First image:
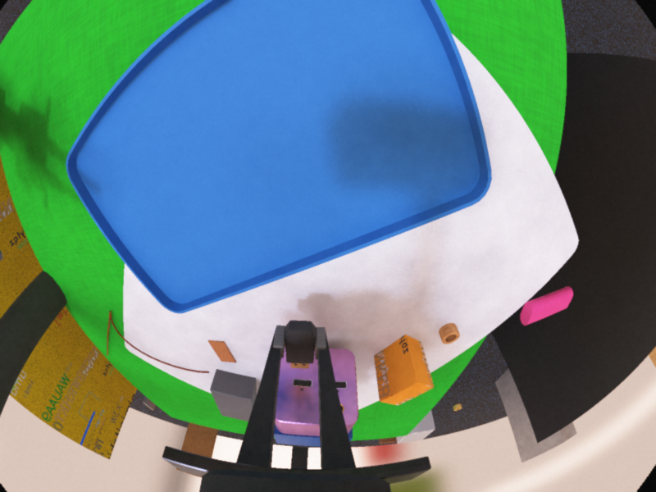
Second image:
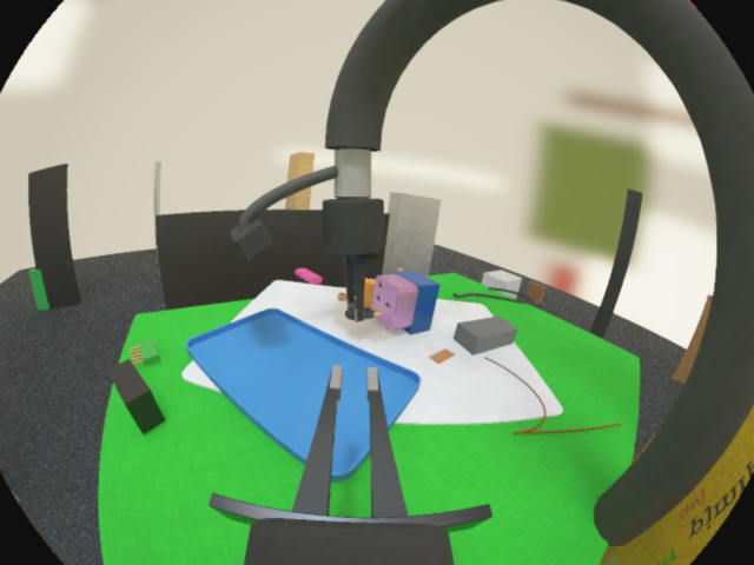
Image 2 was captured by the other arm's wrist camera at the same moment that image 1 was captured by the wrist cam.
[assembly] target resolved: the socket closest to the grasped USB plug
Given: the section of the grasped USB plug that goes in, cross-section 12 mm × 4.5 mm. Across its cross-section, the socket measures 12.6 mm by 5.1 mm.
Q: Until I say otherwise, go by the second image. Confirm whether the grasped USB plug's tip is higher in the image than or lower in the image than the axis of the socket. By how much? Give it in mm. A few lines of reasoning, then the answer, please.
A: Tip at (379, 311), socket at (387, 305)
Gap along the axis ≈ 13.5 mm
Pushed straight in, it lands at (387, 310)
Its miss has a component of 5.1 px toward the bottom of the picture
Scale that way ≈ 0.75 px/mm
Offset = 5.1 / 0.75 = 6.8 mm
=> 6.8 mm lower
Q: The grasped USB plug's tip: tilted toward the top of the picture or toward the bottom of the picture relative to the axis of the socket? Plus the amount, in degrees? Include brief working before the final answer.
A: Tip at (379, 311)
30 mm back along its center line: (358, 313)
If it were straight, that would be at (358, 314)
The difference has a component of 0.8 px toward the top of the picture
At about 0.8 px/mm, that's 0.8 / 0.8 = 1.0 mm
Its rear end leans asin(1.0 / 30) = 2° that way, so its tip points toward the bottom of the picture
=> 2° down
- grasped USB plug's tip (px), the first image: (300, 365)
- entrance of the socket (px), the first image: (302, 382)
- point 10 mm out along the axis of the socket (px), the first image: (302, 376)
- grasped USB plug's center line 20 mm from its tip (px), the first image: (300, 350)
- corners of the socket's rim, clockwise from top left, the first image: (293, 379), (311, 380), (311, 386), (293, 385)
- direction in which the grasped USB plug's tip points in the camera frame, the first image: [-0.07, 0.82, 0.57]
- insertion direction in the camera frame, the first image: [-0.07, 0.84, 0.54]
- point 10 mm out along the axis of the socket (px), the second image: (381, 306)
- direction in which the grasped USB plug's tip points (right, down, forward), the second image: [0.86, -0.03, 0.51]
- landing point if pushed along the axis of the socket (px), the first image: (300, 374)
